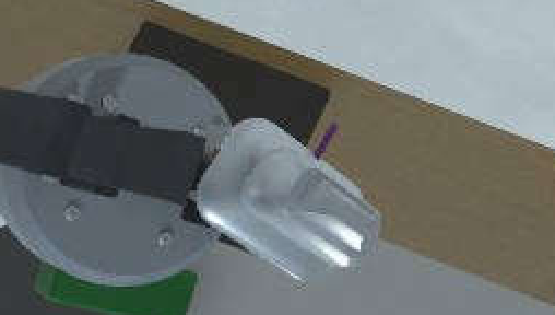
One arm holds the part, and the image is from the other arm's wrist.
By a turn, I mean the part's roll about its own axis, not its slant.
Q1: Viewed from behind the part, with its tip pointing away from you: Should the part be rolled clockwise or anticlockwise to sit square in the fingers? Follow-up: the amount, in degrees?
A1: 15° clockwise
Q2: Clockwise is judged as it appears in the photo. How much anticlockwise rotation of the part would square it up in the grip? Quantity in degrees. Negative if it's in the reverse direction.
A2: 15
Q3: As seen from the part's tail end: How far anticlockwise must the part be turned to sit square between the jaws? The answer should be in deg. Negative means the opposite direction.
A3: -15
